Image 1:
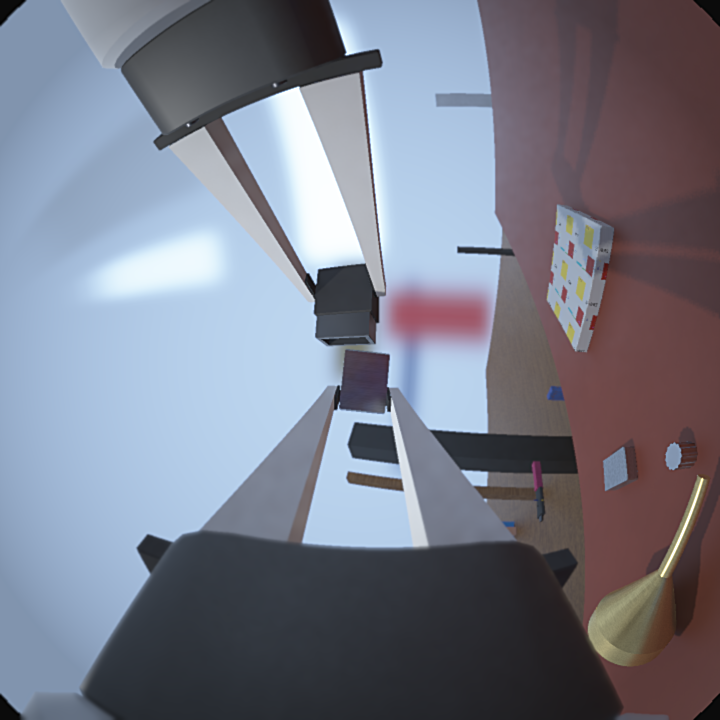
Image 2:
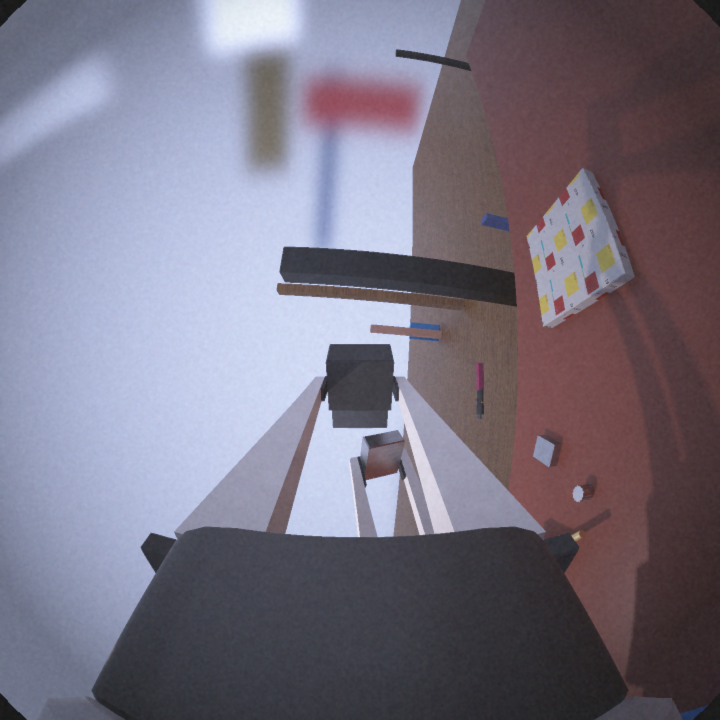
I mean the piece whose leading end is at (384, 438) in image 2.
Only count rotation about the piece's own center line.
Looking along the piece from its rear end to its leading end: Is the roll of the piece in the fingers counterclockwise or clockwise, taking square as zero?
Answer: Clockwise
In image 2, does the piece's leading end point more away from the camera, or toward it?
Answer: Toward
